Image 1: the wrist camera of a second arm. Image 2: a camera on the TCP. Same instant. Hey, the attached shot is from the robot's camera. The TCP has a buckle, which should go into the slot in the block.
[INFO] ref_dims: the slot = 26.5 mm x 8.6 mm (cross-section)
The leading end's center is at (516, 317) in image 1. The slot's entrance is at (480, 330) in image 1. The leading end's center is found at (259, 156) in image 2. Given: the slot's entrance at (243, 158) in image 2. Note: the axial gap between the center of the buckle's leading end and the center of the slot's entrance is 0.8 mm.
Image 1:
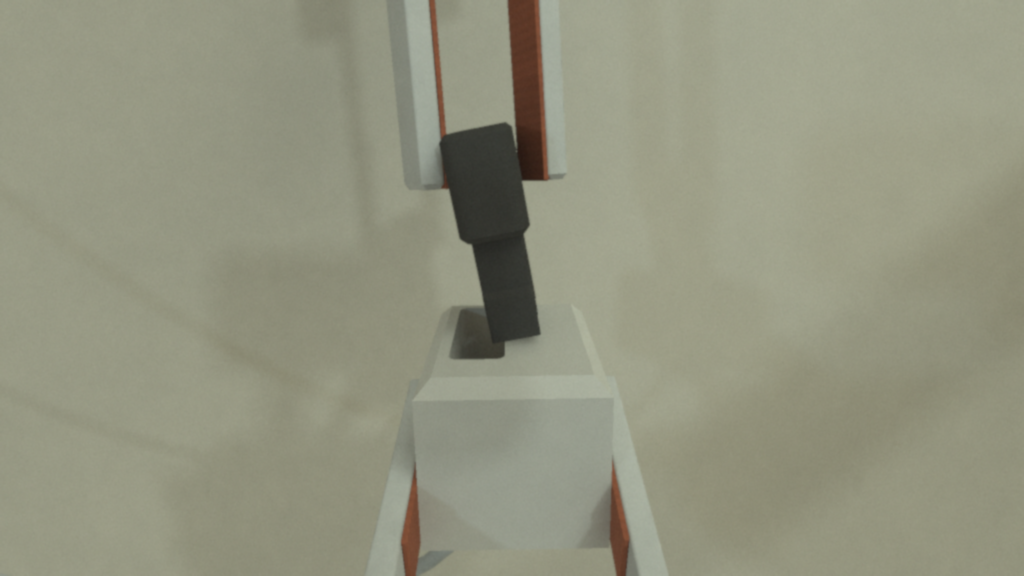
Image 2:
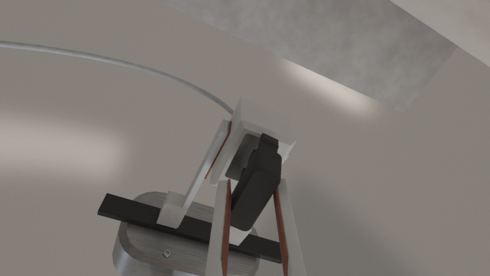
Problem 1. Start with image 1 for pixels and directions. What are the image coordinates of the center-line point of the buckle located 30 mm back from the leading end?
(482, 148)

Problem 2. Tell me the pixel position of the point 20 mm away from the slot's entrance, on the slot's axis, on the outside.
(476, 214)

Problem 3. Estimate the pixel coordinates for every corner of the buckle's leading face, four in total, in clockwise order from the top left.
(495, 302), (535, 295), (541, 335), (492, 343)

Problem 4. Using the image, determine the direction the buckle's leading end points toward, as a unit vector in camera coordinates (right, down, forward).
[0.19, 0.95, 0.26]

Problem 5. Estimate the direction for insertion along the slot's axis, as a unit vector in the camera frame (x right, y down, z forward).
[0.02, 0.96, 0.26]

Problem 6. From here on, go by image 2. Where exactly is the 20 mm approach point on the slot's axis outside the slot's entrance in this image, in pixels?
(243, 186)

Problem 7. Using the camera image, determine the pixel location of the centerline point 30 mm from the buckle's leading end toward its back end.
(251, 197)

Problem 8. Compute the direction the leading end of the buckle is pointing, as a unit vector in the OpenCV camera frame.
[0.14, -0.45, 0.88]

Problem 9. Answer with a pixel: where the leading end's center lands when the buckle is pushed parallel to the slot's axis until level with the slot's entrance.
(259, 155)

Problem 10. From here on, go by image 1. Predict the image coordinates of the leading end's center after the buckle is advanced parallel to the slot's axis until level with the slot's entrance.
(516, 321)

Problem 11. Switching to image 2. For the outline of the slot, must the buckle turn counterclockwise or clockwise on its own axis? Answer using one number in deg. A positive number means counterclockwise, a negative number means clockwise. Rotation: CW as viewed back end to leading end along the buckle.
0

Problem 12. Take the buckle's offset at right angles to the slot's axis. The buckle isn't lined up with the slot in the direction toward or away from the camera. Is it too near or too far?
Too near

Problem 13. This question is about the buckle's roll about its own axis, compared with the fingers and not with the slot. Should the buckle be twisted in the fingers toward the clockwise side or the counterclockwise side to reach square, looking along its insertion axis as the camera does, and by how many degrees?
the counterclockwise side, 26 degrees

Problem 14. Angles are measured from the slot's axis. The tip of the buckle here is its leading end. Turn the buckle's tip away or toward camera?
toward

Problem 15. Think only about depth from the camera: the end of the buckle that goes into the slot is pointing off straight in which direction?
Away from the camera

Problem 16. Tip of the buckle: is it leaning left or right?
Right.

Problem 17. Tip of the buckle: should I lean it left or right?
Left.
